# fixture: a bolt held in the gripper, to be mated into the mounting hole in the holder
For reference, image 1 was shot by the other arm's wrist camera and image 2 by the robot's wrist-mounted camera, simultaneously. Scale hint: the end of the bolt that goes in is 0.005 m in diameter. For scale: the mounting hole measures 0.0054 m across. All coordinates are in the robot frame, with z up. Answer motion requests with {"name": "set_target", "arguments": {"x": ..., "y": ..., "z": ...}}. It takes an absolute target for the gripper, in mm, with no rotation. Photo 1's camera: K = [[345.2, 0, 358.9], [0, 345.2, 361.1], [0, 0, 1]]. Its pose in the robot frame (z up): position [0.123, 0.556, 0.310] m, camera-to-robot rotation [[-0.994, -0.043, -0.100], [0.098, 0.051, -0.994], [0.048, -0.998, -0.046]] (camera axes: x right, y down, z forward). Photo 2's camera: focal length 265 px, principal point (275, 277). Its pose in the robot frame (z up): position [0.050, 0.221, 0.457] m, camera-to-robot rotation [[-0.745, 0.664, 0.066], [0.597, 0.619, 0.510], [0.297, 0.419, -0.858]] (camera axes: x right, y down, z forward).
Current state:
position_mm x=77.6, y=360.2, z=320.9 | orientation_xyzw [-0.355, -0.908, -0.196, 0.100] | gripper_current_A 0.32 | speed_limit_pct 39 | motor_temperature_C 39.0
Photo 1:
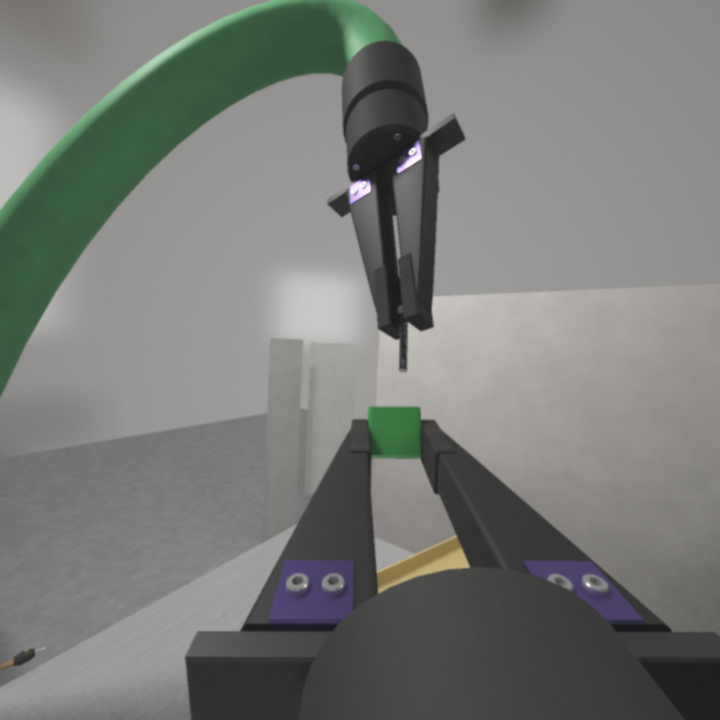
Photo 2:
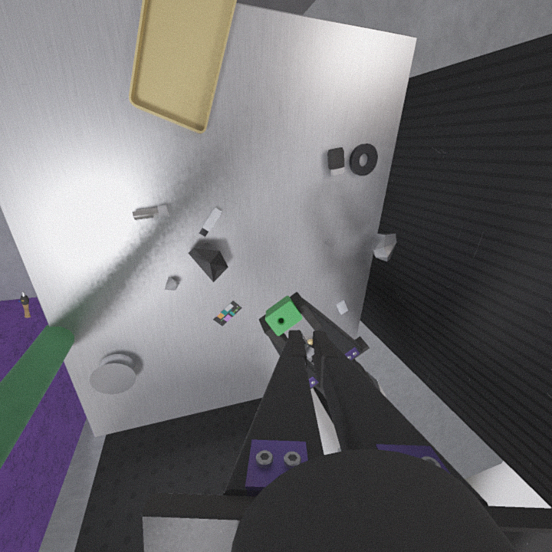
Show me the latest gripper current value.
0.32 A
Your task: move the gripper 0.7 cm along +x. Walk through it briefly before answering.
Now at x=77.6, y=360.2, z=320.9
Move by x=7.0, y=0.0, z=0.0
x: 77.6 + 7.0 = 84.6
y: 360.2 + 0.0 = 360.2
z: 320.9 + 0.0 = 320.9
=> {"name": "set_target", "arguments": {"x": 84.6, "y": 360.2, "z": 320.9}}
